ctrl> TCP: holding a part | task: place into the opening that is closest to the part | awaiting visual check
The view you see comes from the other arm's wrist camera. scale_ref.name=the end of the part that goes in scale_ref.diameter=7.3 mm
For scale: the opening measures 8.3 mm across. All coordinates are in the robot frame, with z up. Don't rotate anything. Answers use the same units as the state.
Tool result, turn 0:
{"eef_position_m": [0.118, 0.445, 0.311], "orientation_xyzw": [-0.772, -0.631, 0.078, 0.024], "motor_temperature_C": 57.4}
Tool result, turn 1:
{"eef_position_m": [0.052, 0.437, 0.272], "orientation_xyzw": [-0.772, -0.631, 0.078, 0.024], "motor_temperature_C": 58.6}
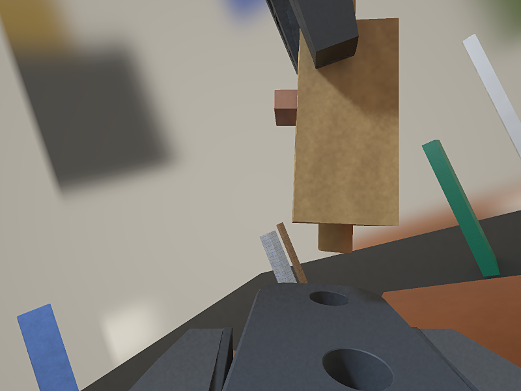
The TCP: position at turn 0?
[0.118, 0.445, 0.311]
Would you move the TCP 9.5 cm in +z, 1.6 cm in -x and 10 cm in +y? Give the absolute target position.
[0.036, 0.537, 0.367]
